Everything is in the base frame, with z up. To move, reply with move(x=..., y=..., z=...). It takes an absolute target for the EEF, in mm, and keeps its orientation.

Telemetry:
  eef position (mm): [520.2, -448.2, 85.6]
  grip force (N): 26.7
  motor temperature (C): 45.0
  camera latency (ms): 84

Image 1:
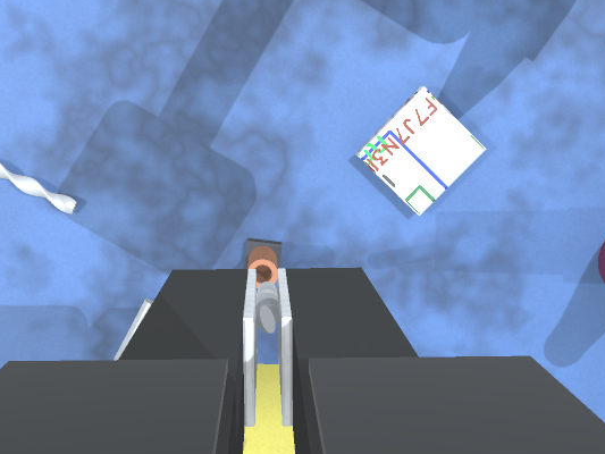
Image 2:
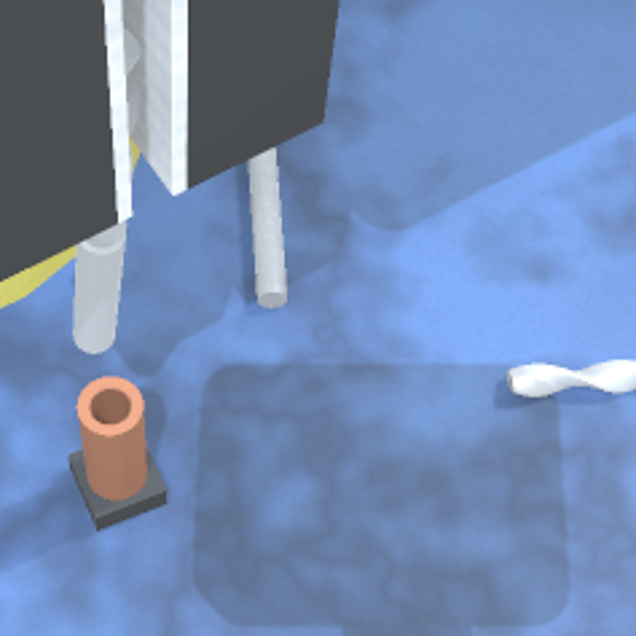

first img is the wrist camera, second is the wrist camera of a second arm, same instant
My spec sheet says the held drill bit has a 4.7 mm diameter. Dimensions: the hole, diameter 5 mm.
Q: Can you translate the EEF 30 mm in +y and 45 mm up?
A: move(x=520.2, y=-418.2, z=130.6)
